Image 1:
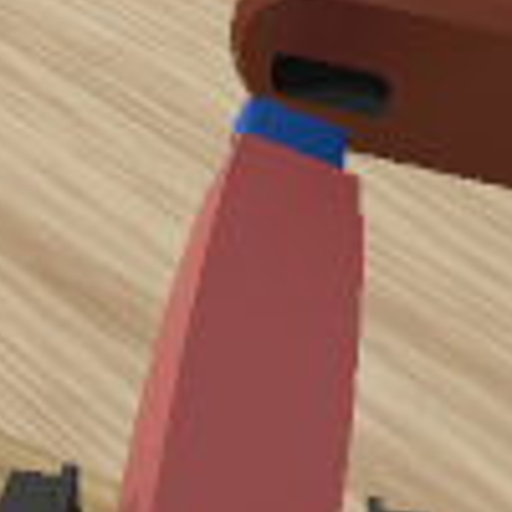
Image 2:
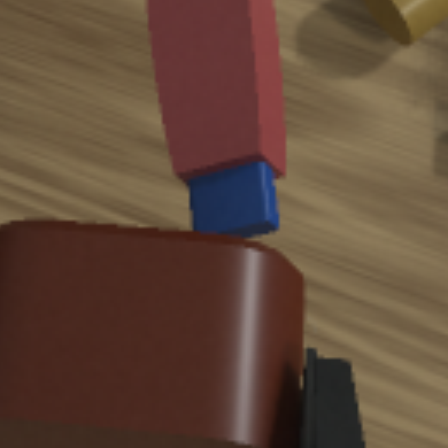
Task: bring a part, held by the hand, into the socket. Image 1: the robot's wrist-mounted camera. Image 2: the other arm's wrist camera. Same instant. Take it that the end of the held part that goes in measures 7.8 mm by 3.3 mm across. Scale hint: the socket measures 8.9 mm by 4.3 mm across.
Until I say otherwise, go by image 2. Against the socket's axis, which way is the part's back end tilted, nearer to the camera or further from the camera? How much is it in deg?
1° nearer
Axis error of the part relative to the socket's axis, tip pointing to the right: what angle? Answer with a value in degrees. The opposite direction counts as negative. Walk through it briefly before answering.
Tip at (236, 234)
20 mm back along its center line: (214, 37)
If it were straight, that would be at (250, 38)
The difference has a component of 35.2 px to the left
At about 9.86 px/mm, that's 35.2 / 9.86 = 3.6 mm
Its back end leans asin(3.6 / 20) = 10° that way, so its tip points to the right
Final answer: 10
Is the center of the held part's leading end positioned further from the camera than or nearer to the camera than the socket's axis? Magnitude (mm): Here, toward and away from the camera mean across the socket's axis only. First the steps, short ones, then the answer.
Image 2: tip at (236, 234), socket at (214, 269)
Image 1: tip at (291, 126), socket at (330, 85)
Let g be the gap along the axis, d the offset away from image 2's camera, and s the offset to the right in image 2
s ≈ 1.8 mm
In image 2 it looks 3.1 mm out along the axis: 0.94 g - 0.33 d = 3.1
In image 1 it looks 3.7 mm out along the axis: 0.72 g + 0.66 d + 0.19 s = 3.7
Solving: g = 3.7 mm, d = 1.1 mm
Final answer: 1.1 mm further
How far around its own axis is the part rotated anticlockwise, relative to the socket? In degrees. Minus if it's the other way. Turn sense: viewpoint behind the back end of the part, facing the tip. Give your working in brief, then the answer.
Across its tip, its midline runs from (197, 244) to (276, 224)
Matched to the socket, that would run from (194, 238) to (279, 230)
So it's rolled about 22° clockwise
Final answer: -22
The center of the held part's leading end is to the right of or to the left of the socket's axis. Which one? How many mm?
1.8 mm right
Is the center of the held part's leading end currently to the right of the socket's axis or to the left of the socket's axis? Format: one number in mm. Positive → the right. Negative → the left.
1.8
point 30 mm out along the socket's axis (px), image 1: (188, 430)
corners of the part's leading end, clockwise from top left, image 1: (249, 91), (351, 131), (333, 161), (232, 121)
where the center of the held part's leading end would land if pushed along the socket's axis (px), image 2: (234, 275)
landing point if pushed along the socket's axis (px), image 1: (306, 91)
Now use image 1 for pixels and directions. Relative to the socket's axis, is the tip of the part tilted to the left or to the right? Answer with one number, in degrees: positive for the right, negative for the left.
-10
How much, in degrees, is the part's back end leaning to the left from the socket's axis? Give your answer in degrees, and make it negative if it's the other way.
-10
